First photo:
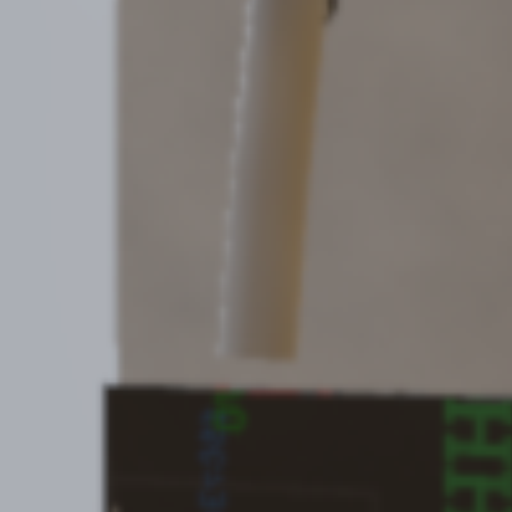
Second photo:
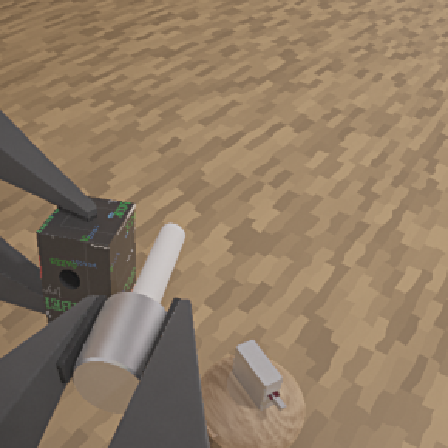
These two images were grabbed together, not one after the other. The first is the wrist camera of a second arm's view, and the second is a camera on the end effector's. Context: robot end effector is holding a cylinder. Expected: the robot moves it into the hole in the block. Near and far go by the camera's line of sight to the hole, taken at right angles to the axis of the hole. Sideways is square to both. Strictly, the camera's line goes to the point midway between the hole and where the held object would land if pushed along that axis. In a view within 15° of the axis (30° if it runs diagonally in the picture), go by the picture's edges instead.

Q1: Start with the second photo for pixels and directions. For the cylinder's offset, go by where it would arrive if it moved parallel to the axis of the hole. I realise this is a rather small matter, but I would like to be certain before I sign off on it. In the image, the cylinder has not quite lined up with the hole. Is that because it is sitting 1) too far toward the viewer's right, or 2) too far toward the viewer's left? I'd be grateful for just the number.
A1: 1

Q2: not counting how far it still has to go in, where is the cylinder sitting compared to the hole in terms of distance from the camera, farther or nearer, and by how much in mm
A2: nearer, 36 mm

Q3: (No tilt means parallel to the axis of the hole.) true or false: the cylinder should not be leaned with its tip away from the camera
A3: false
